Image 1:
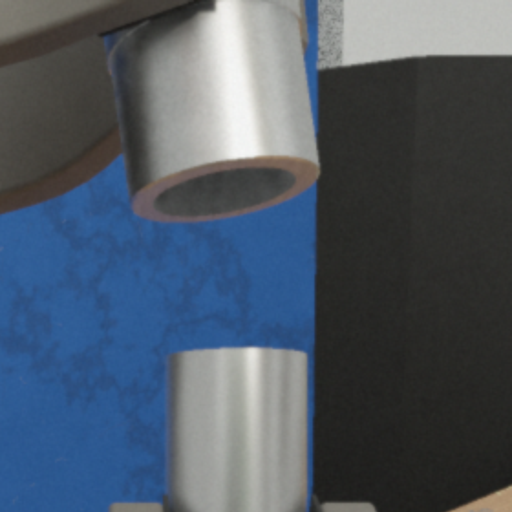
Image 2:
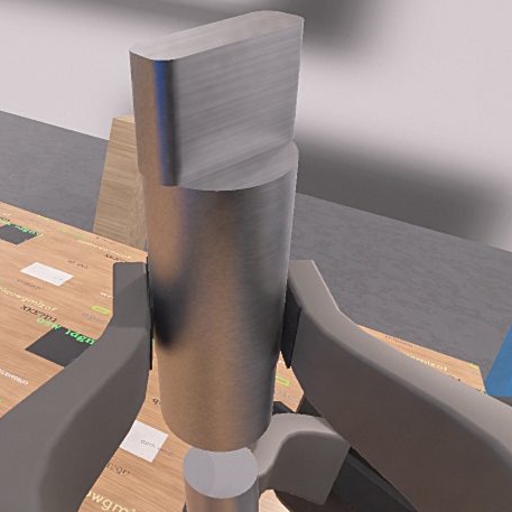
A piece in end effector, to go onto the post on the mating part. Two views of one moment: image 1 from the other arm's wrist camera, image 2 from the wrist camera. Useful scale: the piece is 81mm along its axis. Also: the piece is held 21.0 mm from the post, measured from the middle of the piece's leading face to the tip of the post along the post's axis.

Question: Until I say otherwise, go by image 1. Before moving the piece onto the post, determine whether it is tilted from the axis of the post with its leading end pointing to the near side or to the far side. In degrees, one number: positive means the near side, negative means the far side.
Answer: +1
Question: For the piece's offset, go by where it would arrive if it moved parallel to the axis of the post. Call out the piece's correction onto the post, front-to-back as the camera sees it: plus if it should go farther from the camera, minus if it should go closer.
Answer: -0.9 mm
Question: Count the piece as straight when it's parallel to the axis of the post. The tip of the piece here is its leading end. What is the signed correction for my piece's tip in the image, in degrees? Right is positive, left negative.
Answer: -8°
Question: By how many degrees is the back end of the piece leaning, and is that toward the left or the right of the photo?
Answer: 8°, toward the left.
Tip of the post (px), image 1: (235, 356)
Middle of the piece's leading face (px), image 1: (223, 193)
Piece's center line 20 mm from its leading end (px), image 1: (202, 41)
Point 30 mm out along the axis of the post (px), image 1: (235, 119)
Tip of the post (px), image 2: (219, 466)
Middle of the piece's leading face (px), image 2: (215, 404)
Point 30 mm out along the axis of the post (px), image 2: (213, 367)
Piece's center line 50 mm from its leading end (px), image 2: (217, 213)
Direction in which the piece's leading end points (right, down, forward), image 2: [0.09, 0.83, 0.55]
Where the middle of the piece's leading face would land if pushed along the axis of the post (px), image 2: (219, 472)
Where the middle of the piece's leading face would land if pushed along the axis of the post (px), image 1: (223, 357)
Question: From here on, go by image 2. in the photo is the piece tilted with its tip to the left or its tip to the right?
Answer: left
